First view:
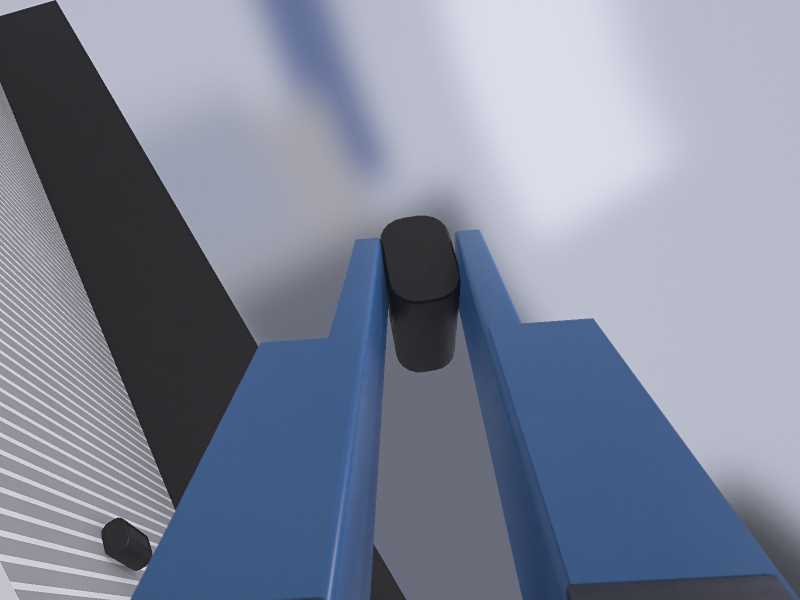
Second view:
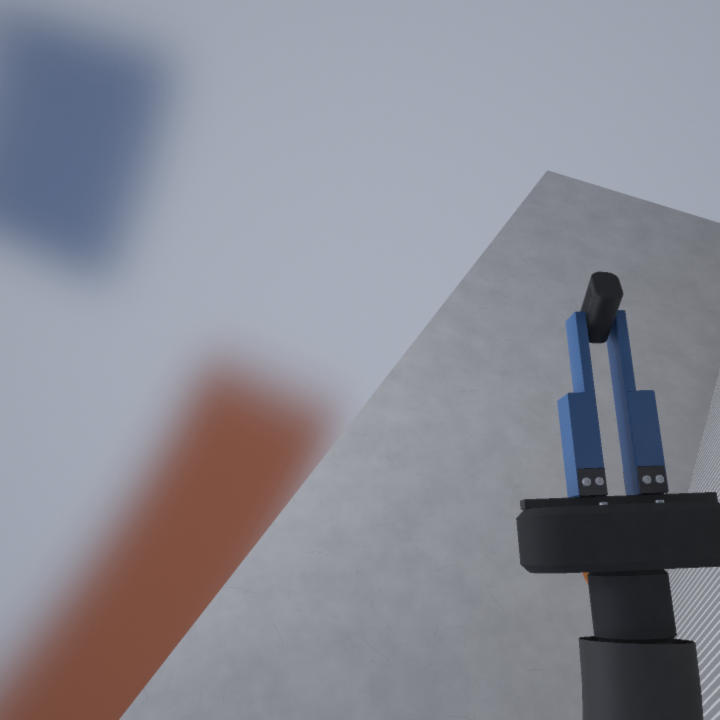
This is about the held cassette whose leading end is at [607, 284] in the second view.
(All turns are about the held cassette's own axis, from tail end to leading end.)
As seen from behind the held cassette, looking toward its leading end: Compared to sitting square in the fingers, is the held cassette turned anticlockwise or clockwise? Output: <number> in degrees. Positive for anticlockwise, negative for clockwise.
7

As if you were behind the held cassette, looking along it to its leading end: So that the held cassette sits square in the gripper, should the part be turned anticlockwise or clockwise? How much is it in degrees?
Clockwise, 7°

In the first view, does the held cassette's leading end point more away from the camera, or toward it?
Away
